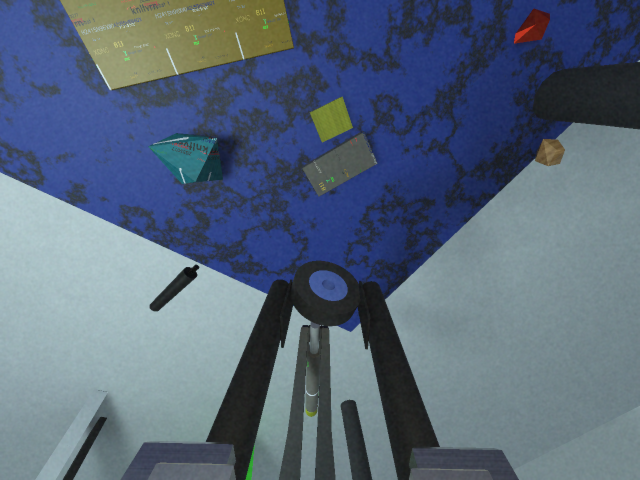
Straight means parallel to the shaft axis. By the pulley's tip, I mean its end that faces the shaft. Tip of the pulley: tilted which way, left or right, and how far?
14° to the left
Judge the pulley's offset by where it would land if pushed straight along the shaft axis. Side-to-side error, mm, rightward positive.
4 mm
